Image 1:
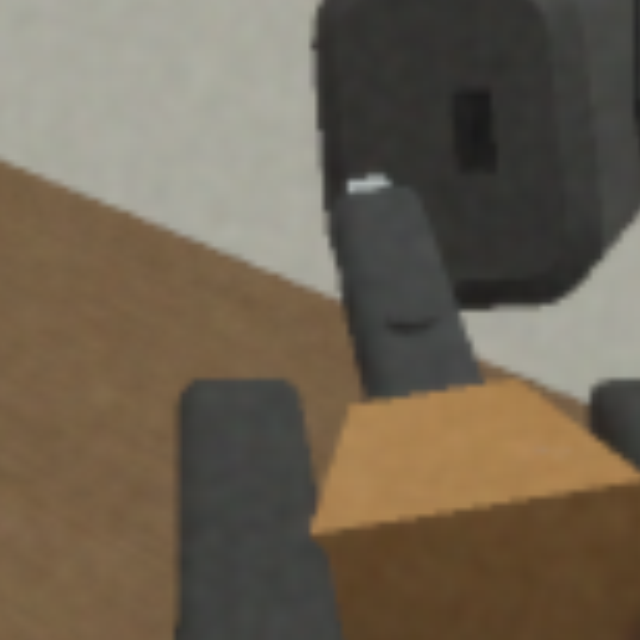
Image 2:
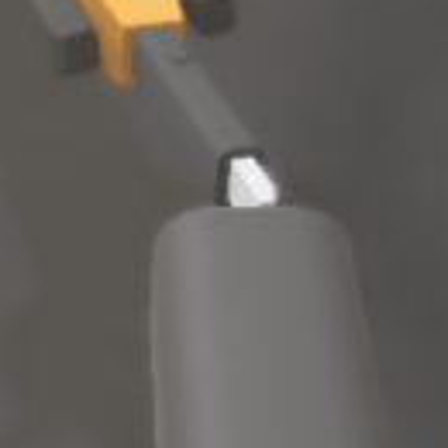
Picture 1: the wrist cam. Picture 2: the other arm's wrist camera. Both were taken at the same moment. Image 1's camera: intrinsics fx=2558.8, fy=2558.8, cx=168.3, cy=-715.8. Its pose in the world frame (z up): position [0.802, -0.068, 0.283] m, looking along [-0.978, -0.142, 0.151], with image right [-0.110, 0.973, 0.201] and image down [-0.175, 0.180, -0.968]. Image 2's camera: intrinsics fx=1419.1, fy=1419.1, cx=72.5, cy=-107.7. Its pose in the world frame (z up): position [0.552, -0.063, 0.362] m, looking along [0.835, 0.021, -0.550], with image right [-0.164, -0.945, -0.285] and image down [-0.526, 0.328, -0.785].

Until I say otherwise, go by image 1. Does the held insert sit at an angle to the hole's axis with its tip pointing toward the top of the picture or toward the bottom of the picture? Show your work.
Tip at [370, 211]
30 mm back along its center line: [435, 438]
If it were straight, that would be at [236, 294]
The difference has a component of 141.8 px toward the bottom of the picture
At about 23.34 px/mm, that's 141.8 / 23.34 = 6.1 mm
Its tail end leans asin(6.1 / 30) = 12° that way, so its tip points toward the top of the picture
=> up

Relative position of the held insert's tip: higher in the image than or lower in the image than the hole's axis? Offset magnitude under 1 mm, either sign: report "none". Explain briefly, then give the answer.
Tip at [370, 211], hole at [473, 133]
Gap along the axis ≈ 9.4 mm
Pushed straight in, it lands at [401, 192]
Its miss has a component of 61.3 px toward the bottom of the picture
Scale that way ≈ 17.38 px/mm
Offset = 61.3 / 17.38 = 3.5 mm
=> lower

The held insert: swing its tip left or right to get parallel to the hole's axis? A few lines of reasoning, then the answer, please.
Tip at [370, 211]
30 mm back along its center line: [435, 438]
If it were straight, that would be at [236, 294]
The difference has a component of 187.4 px right
At about 21.39 px/mm, that's 187.4 / 21.39 = 8.8 mm
Its tail end leans asin(8.8 / 30) = 17° that way, so its tip points left
=> right

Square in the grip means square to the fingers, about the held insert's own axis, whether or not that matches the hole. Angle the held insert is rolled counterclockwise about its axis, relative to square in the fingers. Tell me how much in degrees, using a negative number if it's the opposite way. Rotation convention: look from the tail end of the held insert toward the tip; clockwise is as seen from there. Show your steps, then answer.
Across its tip, its midline runs from [355, 214] to [384, 209]
Square in the fingers, that would run from [355, 211] to [384, 211]
So it's rolled about 9° counterclockwise
=> +9
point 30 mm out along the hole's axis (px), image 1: [372, 192]
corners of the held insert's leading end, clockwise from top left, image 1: [351, 184], [379, 180], [388, 238], [360, 243]
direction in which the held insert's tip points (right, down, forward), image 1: [-0.02, 0.02, 1.00]
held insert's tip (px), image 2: [266, 216]
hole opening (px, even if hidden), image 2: [228, 271]
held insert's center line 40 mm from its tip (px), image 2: [137, 31]
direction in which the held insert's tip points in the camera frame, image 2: [0.27, 0.36, -0.89]
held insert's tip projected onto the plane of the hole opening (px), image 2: [277, 294]
